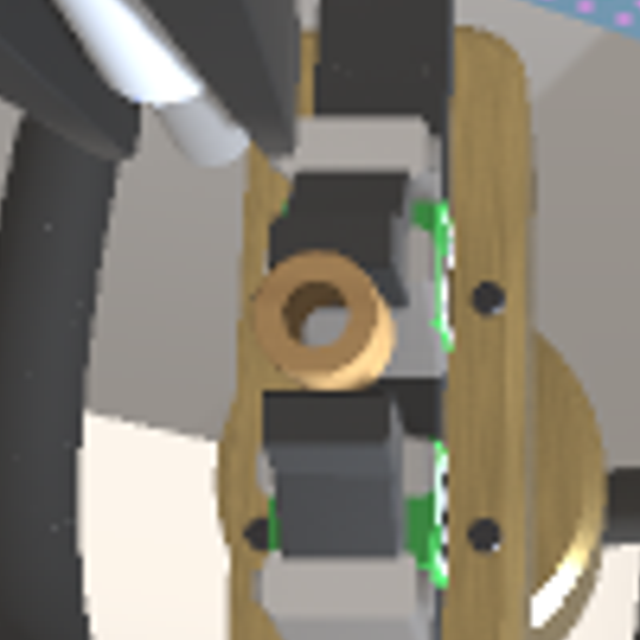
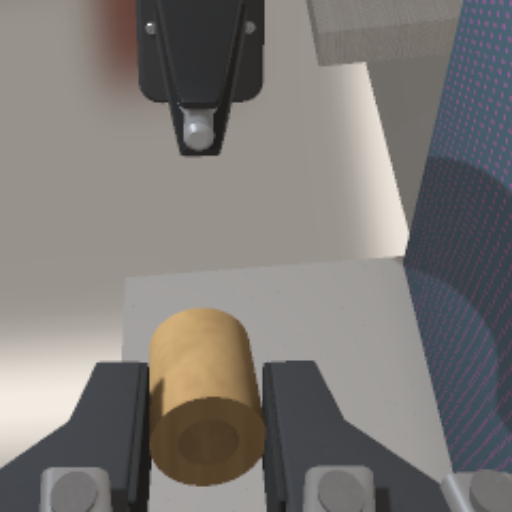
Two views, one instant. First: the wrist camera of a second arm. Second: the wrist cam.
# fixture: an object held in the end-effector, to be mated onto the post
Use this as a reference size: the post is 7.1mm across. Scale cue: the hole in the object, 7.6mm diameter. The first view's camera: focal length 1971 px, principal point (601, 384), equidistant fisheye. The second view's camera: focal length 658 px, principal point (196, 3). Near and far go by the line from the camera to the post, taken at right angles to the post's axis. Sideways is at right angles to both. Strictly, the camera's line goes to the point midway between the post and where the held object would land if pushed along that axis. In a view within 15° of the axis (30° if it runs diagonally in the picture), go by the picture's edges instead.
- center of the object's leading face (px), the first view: (315, 314)
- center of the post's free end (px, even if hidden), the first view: (215, 131)
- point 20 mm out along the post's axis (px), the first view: (255, 205)
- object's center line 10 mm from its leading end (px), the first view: (328, 329)
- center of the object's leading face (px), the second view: (199, 347)
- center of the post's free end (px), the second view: (198, 139)
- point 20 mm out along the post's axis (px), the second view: (198, 189)
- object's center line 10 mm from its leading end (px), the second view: (205, 408)
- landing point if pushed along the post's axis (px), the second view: (199, 139)
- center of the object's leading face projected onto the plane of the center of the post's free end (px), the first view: (215, 128)
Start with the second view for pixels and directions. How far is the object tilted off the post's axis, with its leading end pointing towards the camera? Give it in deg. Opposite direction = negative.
0
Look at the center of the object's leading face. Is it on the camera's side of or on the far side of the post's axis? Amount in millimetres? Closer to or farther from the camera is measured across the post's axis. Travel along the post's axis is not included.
0 mm
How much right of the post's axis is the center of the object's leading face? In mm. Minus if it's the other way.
0
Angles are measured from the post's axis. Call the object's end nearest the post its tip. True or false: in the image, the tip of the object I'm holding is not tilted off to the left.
False
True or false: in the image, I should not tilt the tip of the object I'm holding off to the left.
True
